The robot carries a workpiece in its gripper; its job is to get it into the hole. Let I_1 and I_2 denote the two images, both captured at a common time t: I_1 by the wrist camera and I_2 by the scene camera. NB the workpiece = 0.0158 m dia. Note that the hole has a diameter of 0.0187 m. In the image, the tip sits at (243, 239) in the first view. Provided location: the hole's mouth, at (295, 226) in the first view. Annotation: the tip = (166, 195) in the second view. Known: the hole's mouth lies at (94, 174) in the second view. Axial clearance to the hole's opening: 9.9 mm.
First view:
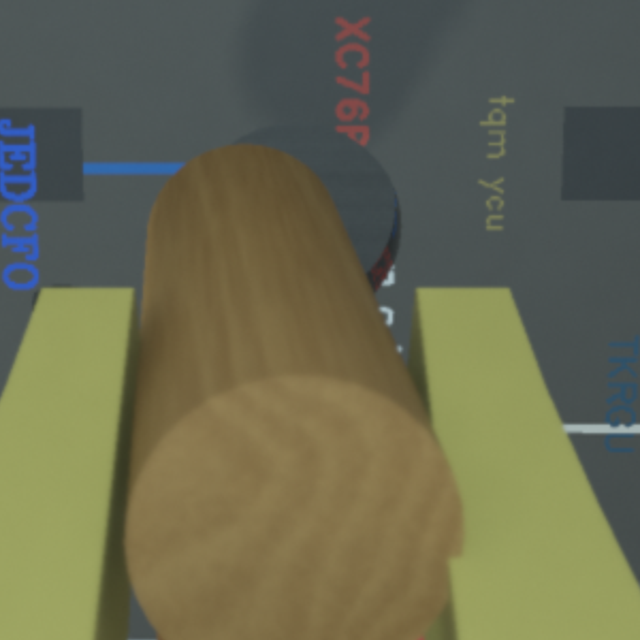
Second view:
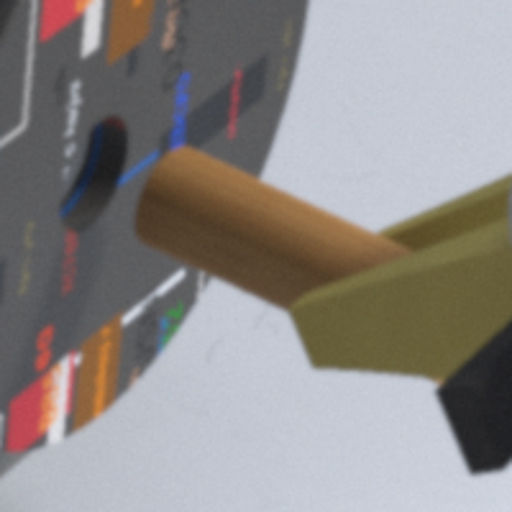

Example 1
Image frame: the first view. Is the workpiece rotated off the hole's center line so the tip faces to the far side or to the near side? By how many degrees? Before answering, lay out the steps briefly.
Tip at (243, 239)
50 mm back along its center line: (292, 516)
If it were straight, that would be at (222, 530)
The difference has a component of 13.8 px to the near side
At about 19.52 px/mm, that's 13.8 / 19.52 = 0.7 mm
Its back end leans asin(0.7 / 50) = 1° that way, so its tip points to the far side
Answer: far side, 1°
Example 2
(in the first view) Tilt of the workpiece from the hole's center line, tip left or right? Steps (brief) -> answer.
Tip at (243, 239)
50 mm back along its center line: (292, 516)
If it were straight, that would be at (222, 530)
The difference has a component of 69.1 px right
At about 20.94 px/mm, that's 69.1 / 20.94 = 3.3 mm
Its back end leans asin(3.3 / 50) = 4° that way, so its tip points left
Answer: left
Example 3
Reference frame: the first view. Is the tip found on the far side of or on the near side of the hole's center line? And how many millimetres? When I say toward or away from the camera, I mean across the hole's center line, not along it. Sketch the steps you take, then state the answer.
The first view: tip at (243, 239), hole at (295, 226)
The second view: tip at (166, 195), hole at (94, 174)
Let g be the gap along the axis, d the offset away from the first view's camera, and s the offset to the right in the first view
s ≈ -4.3 mm
In the first view it looks 0.8 mm out along the axis: 0.27 g + 0.96 d + 0.06 s = 0.8
In the second view it looks 10.9 mm out along the axis: 0.91 g - 0.24 d - 0.34 s = 10.9
Solving: g = 9.9 mm, d = -1.7 mm
Answer: near side, 1.7 mm
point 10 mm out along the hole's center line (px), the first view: (297, 259)
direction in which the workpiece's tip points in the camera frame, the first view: [-0.05, -0.16, 0.99]
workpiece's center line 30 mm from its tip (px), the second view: (335, 275)
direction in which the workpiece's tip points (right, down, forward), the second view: [-0.76, -0.40, 0.52]
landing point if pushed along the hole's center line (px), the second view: (109, 172)
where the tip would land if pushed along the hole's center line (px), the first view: (246, 207)
